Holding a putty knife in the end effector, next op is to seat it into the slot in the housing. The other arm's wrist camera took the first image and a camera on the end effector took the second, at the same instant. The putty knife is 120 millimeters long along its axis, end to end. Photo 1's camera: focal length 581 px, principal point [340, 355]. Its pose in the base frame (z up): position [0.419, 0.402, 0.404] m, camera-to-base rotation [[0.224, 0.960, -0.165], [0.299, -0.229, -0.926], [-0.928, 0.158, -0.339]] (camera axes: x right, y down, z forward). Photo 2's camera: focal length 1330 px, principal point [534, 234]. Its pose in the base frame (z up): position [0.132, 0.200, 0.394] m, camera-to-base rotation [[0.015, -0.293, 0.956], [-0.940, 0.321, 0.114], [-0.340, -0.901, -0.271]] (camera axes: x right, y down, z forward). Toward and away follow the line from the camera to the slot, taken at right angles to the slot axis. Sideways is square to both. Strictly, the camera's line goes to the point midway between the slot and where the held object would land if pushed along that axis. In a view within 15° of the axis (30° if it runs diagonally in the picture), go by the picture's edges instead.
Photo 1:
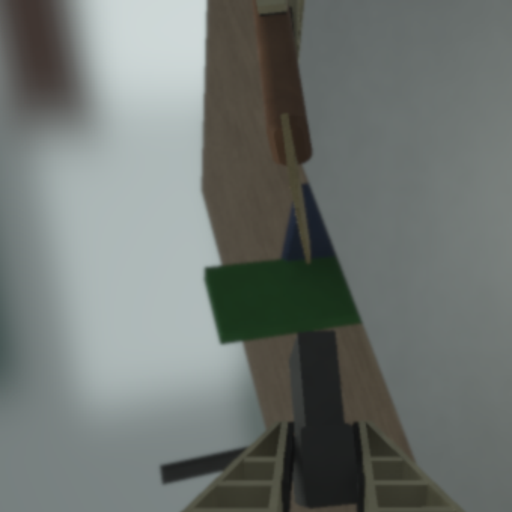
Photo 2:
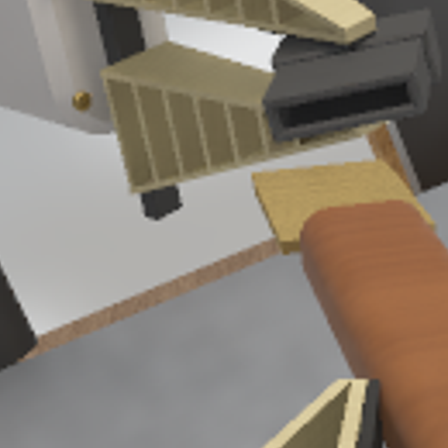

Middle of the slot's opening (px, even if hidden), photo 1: [309, 345]
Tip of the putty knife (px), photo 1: [303, 237]
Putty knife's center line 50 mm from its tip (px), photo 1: [286, 117]
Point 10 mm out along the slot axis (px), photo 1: [306, 309]
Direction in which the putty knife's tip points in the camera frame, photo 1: [0.14, 0.86, -0.49]
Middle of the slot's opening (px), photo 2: [343, 107]
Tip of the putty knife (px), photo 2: [317, 168]
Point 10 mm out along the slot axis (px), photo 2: [338, 124]
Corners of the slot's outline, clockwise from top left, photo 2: [276, 109], [405, 83], [411, 105], [282, 131]
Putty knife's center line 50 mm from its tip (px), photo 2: [380, 271]
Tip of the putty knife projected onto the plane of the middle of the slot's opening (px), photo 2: [335, 112]
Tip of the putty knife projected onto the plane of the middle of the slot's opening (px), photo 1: [313, 343]
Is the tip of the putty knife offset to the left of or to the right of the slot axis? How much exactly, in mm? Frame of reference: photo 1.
Right, 0.9 mm
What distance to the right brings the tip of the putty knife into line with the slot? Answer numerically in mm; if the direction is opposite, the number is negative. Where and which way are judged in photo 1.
-0.9
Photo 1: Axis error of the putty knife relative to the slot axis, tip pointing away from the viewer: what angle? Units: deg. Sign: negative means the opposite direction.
-17
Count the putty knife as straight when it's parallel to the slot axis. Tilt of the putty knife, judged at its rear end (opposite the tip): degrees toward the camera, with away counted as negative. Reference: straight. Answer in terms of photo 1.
-17°
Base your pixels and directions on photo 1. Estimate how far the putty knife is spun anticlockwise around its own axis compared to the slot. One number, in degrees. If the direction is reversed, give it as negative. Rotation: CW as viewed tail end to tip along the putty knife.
-12
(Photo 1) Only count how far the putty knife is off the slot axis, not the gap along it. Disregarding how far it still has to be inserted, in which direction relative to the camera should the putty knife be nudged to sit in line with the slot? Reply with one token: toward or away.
away
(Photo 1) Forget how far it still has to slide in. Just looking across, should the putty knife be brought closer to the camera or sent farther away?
farther away
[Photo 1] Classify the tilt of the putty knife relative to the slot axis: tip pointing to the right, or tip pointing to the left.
Right
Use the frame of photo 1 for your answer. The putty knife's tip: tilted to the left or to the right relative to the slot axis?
Right
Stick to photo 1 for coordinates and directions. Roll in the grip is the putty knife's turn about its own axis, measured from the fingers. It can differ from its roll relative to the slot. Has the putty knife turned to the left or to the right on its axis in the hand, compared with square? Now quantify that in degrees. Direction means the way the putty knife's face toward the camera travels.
0°
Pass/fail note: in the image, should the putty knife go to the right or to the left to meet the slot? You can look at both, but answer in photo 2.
To the right
